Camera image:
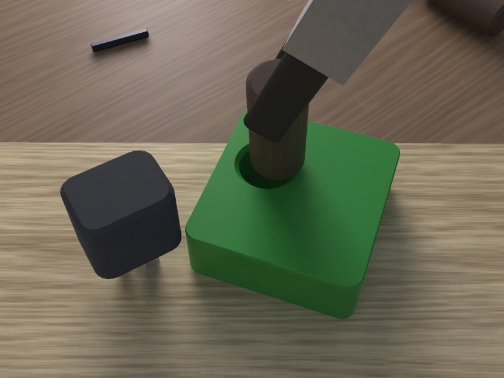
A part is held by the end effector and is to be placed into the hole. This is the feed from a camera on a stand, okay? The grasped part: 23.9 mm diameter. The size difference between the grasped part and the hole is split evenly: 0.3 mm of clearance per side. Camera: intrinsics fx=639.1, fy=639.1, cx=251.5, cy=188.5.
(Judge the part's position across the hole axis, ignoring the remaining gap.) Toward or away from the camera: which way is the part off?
Away from the camera

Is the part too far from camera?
Yes

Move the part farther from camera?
No

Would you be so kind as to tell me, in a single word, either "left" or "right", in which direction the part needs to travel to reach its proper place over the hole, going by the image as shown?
left

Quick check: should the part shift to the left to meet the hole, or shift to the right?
It should shift to the left.

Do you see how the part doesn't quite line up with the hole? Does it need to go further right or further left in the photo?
It needs to go further left.

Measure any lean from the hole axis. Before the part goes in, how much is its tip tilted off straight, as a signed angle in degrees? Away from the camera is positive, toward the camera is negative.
+7°

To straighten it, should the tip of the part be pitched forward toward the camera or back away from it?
The tip should be pitched forward toward the camera.

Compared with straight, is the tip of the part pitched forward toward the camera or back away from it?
The tip is pitched back away from the camera.
